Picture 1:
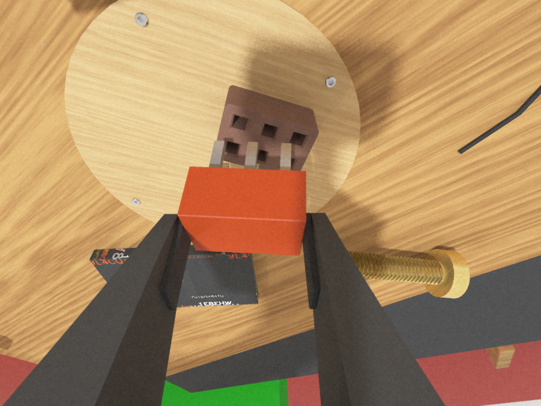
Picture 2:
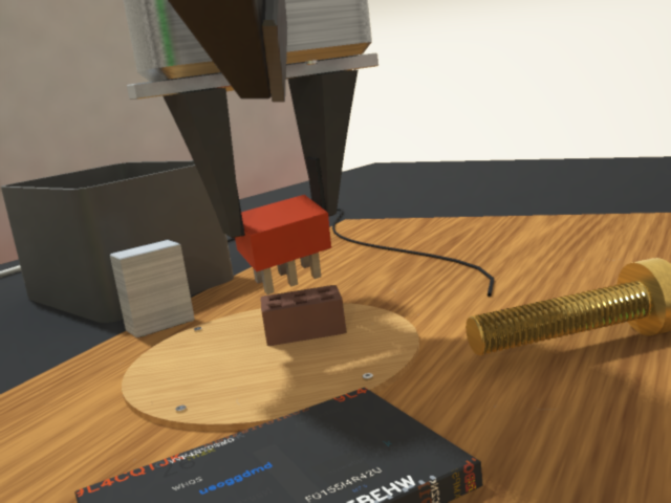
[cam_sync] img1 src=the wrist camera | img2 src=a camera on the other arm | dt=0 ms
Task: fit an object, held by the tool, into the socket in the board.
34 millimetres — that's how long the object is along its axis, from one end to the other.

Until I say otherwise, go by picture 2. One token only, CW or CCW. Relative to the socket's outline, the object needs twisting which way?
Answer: CW

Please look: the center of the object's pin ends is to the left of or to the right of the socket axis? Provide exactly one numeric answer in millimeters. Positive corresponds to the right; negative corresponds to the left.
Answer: -4.4

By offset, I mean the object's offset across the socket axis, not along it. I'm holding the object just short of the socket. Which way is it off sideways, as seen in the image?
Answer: Left.

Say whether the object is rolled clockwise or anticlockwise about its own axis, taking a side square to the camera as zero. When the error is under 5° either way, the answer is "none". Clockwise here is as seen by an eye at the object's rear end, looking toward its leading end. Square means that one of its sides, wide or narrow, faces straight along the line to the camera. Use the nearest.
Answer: Anticlockwise

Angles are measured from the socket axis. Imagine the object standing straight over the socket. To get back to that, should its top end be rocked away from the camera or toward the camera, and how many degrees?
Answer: Away from the camera, 15 degrees.

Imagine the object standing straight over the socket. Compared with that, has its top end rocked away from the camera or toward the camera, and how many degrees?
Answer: Toward the camera, 15 degrees.
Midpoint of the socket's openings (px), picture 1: [264, 144]
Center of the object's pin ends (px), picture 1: [253, 156]
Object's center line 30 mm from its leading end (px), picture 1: [245, 226]
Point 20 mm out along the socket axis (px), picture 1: [264, 175]
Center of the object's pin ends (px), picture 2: [288, 278]
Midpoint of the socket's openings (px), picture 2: [300, 297]
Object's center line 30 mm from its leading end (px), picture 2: [280, 221]
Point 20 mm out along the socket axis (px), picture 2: [294, 257]
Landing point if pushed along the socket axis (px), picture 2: [291, 299]
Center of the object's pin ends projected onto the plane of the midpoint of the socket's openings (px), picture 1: [254, 141]
